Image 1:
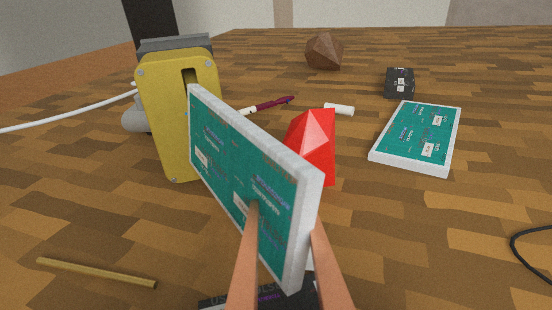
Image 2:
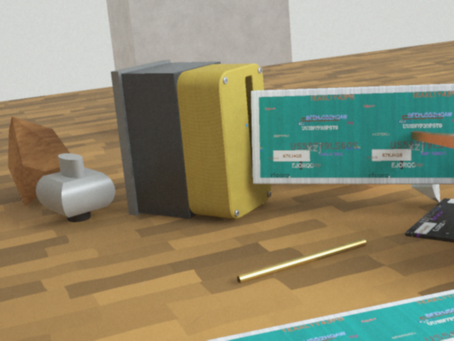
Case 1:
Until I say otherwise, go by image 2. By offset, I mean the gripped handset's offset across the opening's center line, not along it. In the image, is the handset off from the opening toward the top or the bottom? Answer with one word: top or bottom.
bottom

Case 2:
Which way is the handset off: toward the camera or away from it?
Toward the camera, 2.3 mm.

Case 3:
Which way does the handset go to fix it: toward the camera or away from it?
Away from the camera, 2.3 mm.

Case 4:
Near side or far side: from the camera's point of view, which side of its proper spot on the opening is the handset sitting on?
Near side

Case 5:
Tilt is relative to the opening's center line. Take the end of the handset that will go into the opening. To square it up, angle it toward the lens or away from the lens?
Away from the lens

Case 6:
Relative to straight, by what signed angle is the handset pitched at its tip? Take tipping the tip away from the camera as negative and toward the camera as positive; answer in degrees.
+16.9°

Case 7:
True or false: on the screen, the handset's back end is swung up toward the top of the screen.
True
